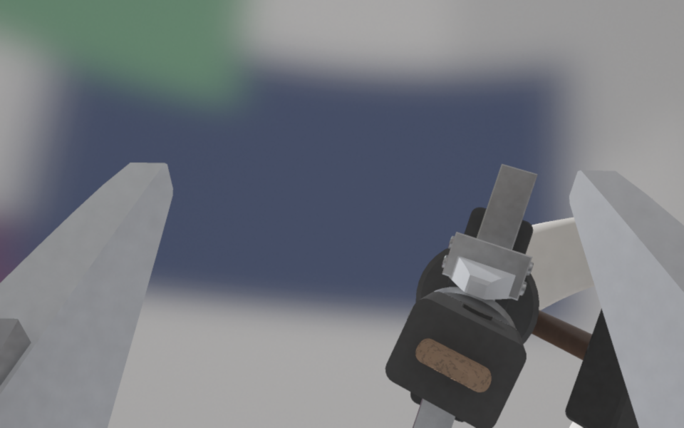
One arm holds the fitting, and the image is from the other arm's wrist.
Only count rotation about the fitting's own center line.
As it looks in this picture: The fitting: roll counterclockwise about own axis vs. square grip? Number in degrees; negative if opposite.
-6
